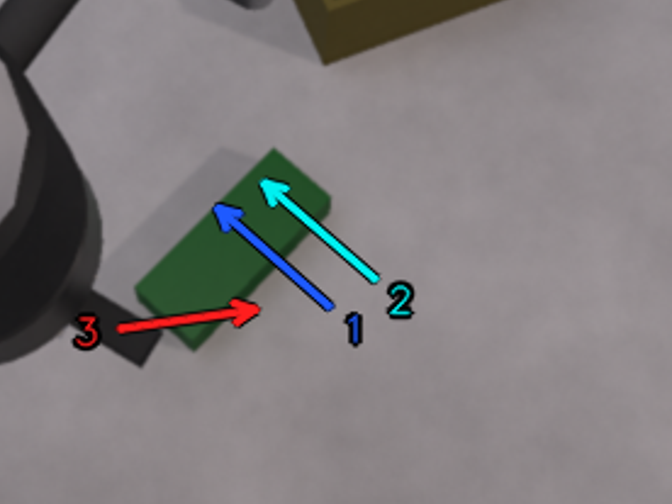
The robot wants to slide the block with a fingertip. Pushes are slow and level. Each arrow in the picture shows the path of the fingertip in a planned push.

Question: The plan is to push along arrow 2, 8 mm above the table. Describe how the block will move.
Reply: It slides, and turns counterclockwise by about 35° (seen from above).
